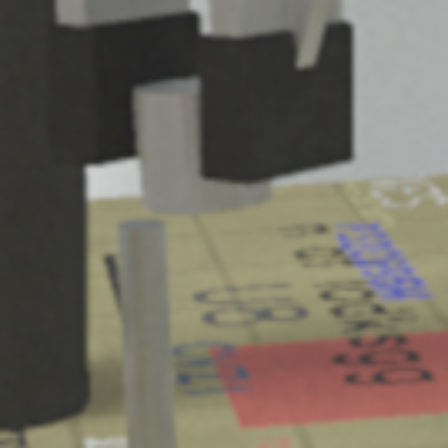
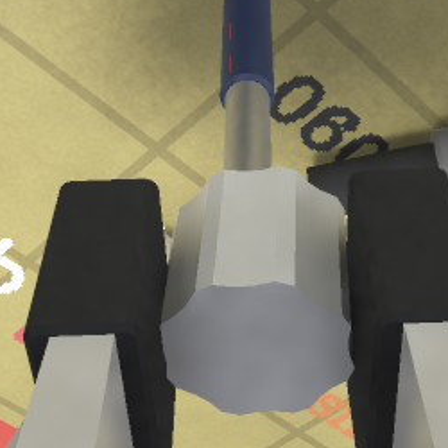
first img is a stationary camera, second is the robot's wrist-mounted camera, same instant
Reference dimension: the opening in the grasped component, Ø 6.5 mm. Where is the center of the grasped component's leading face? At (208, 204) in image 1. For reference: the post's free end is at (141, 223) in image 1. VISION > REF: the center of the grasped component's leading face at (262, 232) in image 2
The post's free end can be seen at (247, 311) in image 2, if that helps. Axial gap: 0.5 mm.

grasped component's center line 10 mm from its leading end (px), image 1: (201, 126)
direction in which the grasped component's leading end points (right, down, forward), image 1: [0.08, 1.00, 0.01]
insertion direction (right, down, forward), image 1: [0.05, 1.00, 0.05]
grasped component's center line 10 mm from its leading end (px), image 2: (258, 306)
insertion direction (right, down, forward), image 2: [-0.01, -0.61, 0.79]
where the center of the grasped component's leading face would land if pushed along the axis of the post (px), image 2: (262, 228)
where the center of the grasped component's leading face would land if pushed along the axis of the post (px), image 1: (208, 208)

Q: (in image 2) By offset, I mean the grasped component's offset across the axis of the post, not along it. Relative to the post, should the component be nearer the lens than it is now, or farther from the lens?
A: Farther

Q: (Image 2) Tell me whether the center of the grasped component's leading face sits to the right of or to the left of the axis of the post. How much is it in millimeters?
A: right, 1.6 mm

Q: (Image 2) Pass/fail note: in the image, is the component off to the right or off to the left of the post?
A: Off to the right

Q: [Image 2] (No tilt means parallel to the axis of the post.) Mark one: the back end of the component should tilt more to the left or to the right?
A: right

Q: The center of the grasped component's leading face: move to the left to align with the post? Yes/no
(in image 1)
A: yes

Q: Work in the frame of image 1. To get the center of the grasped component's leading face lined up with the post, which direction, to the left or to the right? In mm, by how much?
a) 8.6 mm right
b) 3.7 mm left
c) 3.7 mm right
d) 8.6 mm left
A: d
